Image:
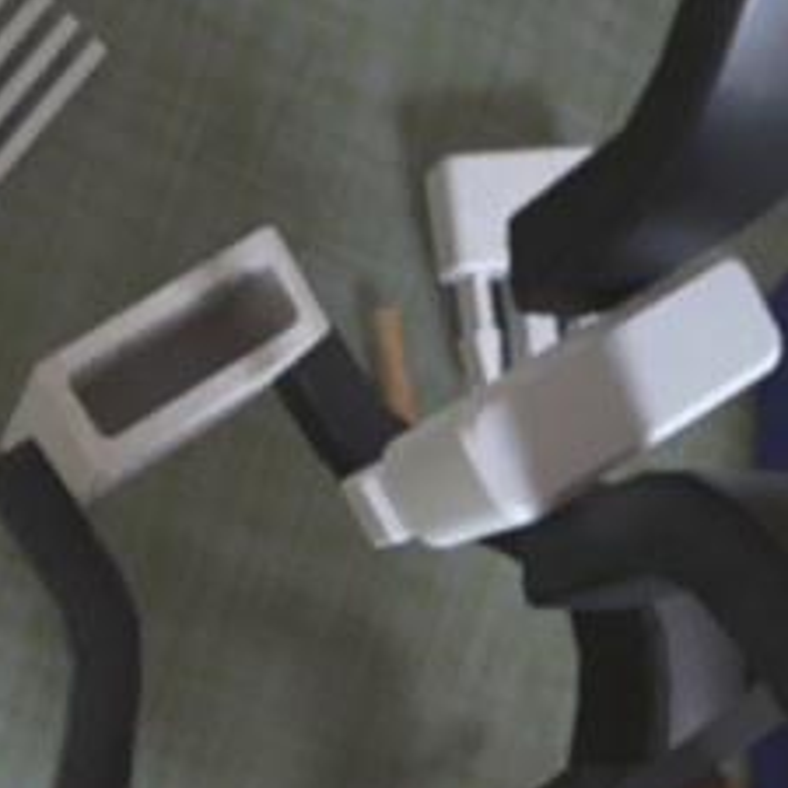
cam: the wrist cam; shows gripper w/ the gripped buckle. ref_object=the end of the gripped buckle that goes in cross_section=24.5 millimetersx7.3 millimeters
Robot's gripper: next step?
Shift the gripped buckle 25.1 mm to the left and 12.0 mm toward the top of the picture. Then guide it straight in.
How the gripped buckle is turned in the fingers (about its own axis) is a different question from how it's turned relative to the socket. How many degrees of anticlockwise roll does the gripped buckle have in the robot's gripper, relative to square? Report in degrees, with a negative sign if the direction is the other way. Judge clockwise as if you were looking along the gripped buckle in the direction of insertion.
30
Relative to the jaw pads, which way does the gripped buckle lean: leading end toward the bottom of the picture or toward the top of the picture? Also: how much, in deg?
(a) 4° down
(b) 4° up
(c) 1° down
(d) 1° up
b
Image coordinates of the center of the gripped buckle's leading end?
(444, 462)
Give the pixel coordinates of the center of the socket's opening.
(185, 347)
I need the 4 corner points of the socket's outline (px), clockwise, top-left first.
(62, 376), (265, 253), (304, 320), (105, 444)
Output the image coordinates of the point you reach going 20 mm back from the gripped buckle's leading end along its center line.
(533, 424)
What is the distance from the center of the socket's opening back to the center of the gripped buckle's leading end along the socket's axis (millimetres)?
8.1 mm
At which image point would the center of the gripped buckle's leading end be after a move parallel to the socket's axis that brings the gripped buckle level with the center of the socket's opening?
(416, 474)
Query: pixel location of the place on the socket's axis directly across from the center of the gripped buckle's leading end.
(202, 327)
